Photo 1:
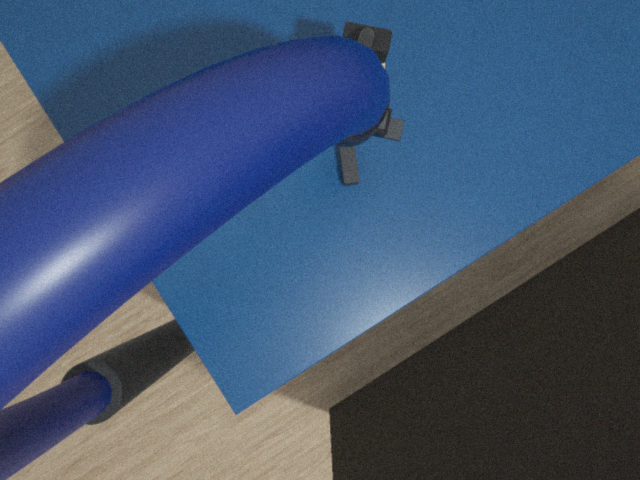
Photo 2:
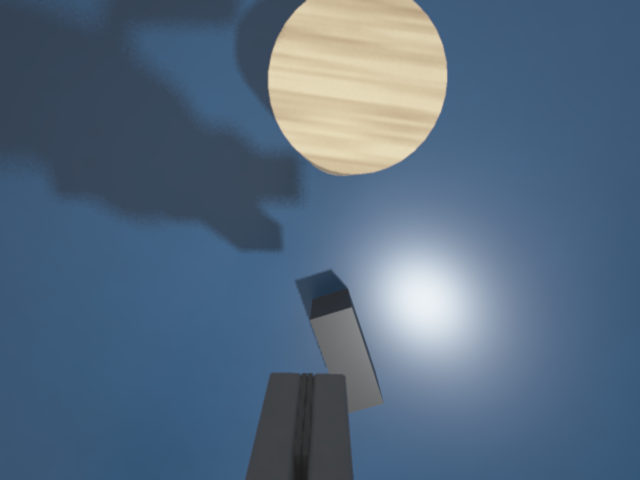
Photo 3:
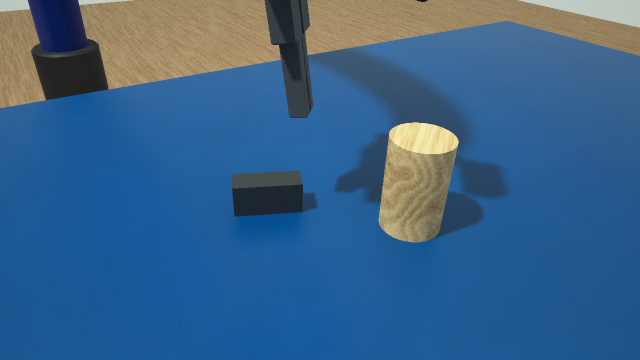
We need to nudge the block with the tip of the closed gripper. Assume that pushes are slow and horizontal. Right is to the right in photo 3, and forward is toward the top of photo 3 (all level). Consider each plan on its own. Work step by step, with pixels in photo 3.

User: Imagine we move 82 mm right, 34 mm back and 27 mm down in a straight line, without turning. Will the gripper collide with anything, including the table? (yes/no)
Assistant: Path of the gripper's tip: (301, 111) to (410, 166)
Height above the table: 82 mm to 55 mm
After 66 mm, a finger hits the cylinder at (387, 150).
Answer: yes

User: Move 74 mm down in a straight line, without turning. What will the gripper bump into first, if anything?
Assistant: Path of the gripper's tip: (301, 111) to (300, 191)
Height above the table: 82 mm to 7 mm
After 54 mm, a finger hits the block at (292, 171).
Answer: The block

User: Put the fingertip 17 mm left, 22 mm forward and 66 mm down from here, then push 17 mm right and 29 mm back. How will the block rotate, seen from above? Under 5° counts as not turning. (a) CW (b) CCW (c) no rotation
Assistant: Center of mass: (267, 193)
Path: (283, 169) to (301, 187)
Looking along the push, its line passes 27 mm left of the center of mass.
Pushing on the left turns it clockwise.
Answer: a
